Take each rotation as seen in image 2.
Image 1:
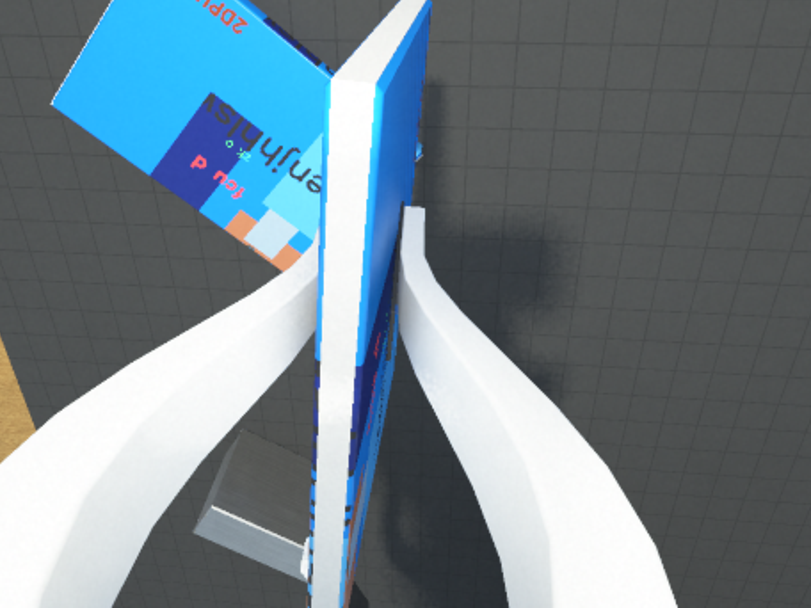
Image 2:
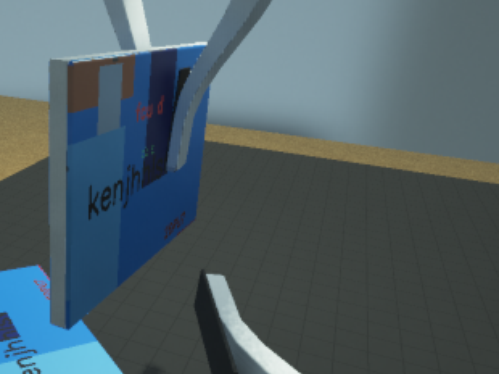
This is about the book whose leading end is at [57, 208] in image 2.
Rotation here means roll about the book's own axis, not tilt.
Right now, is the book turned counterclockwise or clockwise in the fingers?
Counterclockwise
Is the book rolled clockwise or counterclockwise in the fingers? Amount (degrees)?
4.6° counterclockwise
